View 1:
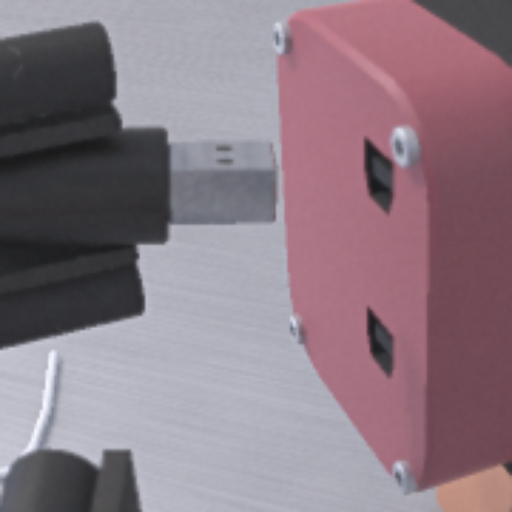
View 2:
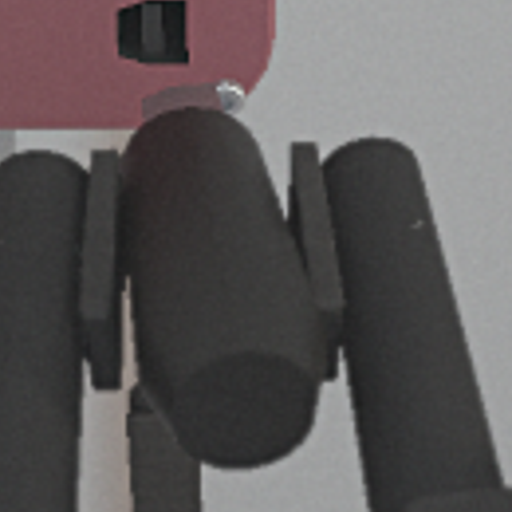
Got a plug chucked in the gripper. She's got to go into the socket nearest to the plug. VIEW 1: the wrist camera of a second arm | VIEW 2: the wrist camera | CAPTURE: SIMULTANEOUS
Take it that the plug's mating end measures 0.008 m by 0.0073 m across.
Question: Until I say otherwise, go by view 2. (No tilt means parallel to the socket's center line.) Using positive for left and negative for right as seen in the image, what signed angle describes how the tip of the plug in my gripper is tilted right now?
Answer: 4°
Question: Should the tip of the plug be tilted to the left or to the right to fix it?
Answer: The tip should be tilted to the right.
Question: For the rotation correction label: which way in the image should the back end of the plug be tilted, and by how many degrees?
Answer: Left, 4°
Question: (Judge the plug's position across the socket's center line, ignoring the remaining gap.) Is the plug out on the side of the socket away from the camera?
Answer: Yes
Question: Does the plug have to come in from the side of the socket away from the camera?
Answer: Yes
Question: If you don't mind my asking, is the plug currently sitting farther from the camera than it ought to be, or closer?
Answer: farther
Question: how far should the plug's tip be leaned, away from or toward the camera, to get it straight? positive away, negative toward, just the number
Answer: -16°
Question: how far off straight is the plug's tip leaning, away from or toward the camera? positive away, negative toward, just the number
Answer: +16°
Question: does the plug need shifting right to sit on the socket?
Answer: no
